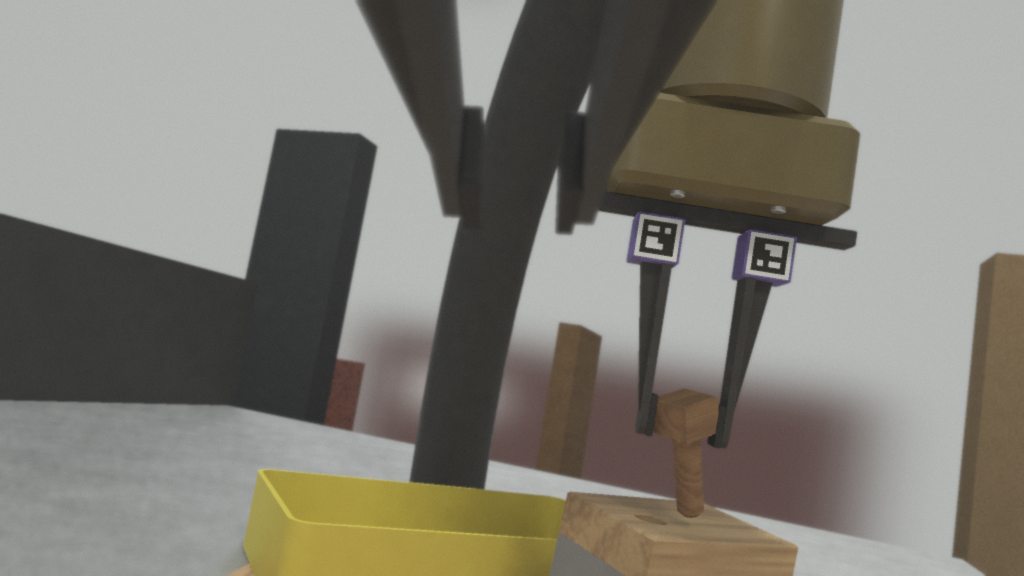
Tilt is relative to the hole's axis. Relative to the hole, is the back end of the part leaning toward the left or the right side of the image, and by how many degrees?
Toward the left side, 13.4 degrees

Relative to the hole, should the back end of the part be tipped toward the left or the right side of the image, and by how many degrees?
Toward the right side, 13.4 degrees

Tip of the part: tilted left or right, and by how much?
Right by 13.4°

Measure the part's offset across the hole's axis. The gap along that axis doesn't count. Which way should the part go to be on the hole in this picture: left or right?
left

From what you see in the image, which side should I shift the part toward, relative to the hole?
The left

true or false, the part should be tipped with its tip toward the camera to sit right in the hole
true
